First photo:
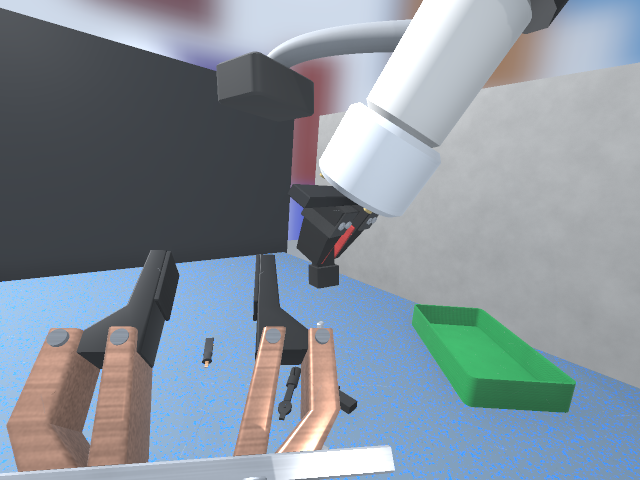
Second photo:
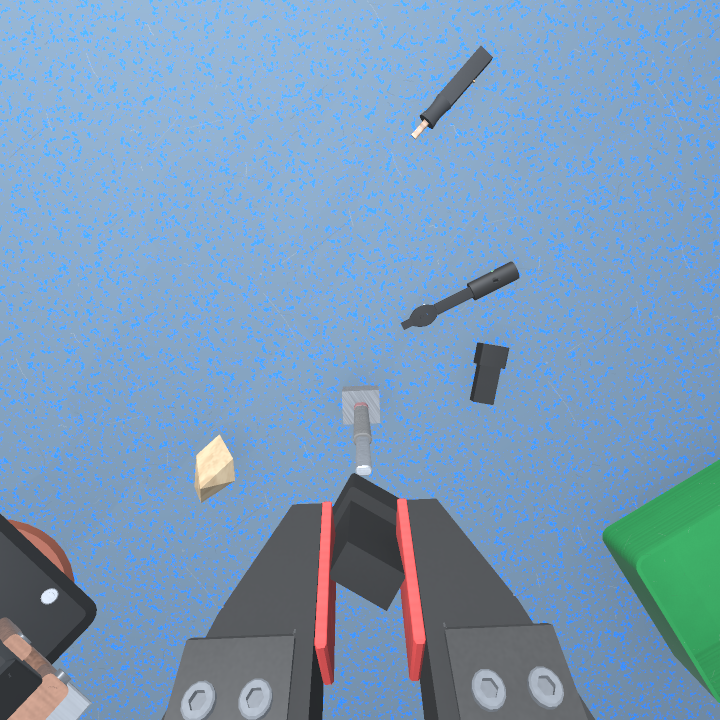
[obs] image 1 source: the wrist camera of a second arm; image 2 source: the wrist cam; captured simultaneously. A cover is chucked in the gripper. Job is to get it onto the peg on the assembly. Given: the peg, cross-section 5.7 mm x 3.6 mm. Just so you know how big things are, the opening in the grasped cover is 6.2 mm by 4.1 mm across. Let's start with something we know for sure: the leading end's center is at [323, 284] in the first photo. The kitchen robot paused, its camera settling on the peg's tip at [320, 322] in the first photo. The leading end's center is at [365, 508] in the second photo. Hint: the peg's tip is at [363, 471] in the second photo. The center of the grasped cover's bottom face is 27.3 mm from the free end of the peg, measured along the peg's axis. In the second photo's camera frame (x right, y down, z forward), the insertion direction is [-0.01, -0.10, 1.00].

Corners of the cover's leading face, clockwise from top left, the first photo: [308, 283], [329, 280], [339, 285], [318, 288]
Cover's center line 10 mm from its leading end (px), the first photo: [323, 269]
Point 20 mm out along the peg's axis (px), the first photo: [322, 294]
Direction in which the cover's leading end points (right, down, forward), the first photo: [0.02, 0.99, 0.15]
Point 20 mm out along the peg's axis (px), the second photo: [365, 496]
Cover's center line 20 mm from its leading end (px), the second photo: [366, 539]
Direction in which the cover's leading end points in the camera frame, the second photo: [0.01, 0.01, 1.00]
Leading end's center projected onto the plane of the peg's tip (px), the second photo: [364, 471]
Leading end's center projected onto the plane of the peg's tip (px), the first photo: [320, 322]
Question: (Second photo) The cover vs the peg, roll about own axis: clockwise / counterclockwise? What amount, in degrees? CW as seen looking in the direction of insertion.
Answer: 32° clockwise
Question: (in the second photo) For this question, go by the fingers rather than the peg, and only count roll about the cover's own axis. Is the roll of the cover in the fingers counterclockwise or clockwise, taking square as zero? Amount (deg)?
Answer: 32° clockwise
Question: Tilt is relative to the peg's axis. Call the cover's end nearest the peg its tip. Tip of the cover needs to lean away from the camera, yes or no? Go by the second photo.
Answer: No
